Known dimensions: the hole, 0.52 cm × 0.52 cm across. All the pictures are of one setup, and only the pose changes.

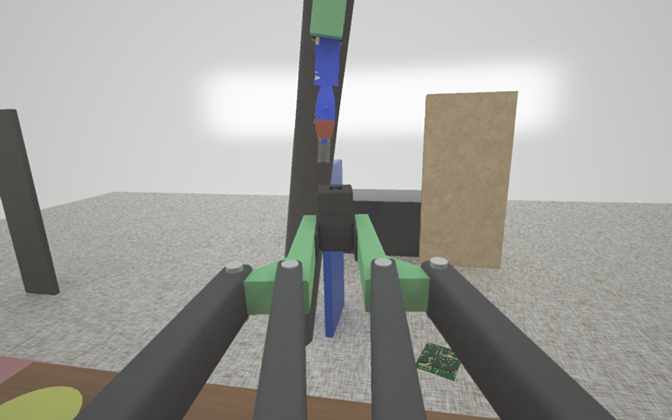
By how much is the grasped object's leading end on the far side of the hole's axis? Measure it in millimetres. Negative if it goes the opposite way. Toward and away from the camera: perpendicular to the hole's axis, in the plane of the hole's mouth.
3.3
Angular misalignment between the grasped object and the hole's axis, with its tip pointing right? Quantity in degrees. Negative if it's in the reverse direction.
-4

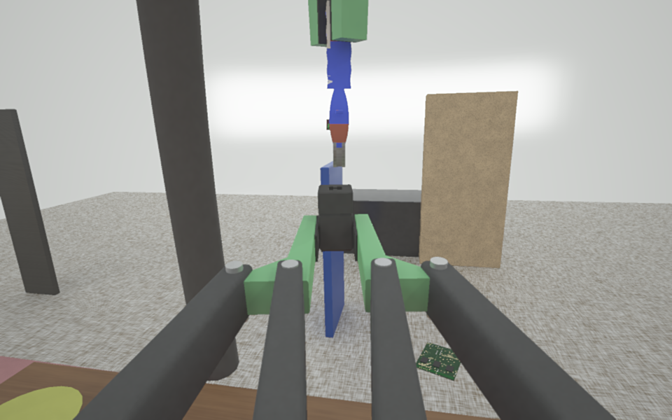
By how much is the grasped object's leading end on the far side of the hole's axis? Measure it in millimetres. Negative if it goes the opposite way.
0.0
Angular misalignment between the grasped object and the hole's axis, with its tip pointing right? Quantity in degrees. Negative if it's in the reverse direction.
-1

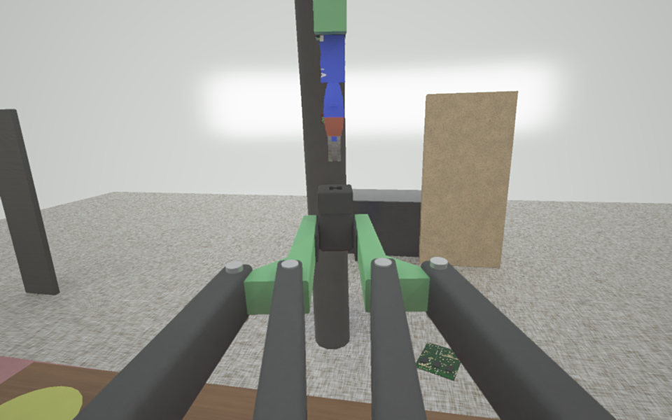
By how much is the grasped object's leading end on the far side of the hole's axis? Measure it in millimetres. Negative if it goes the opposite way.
0.0
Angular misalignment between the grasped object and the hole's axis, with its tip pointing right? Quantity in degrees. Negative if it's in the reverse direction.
0

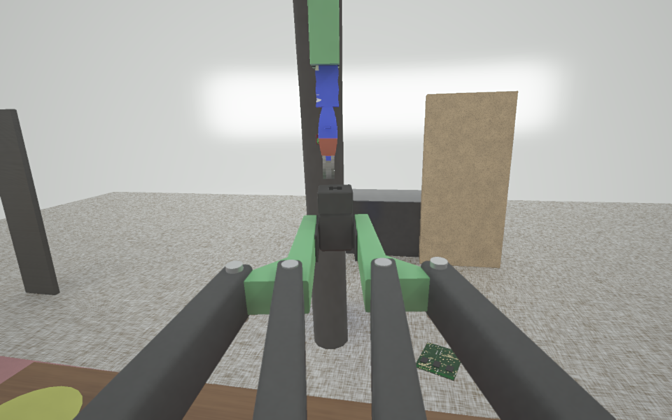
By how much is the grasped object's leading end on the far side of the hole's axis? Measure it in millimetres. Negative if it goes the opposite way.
5.9
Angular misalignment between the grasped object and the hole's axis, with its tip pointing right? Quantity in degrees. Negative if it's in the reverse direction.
0
